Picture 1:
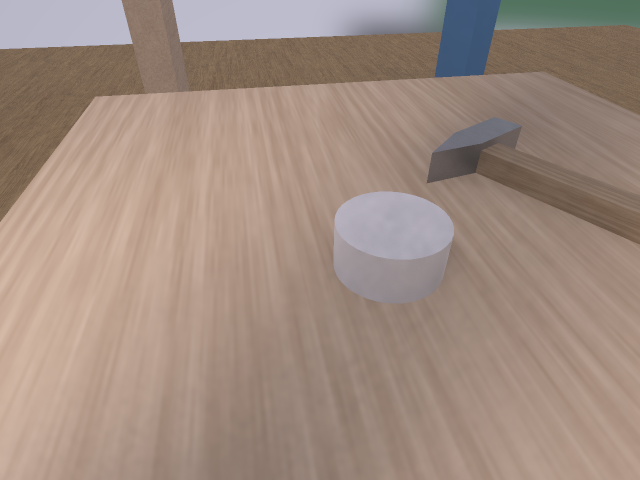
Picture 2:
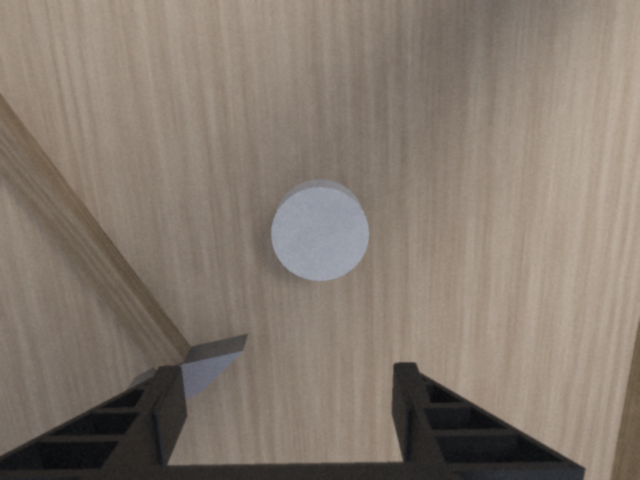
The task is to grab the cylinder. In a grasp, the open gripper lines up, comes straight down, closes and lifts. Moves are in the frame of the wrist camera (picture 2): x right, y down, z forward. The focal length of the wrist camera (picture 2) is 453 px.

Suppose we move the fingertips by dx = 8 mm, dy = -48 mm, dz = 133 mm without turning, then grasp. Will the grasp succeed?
Yes
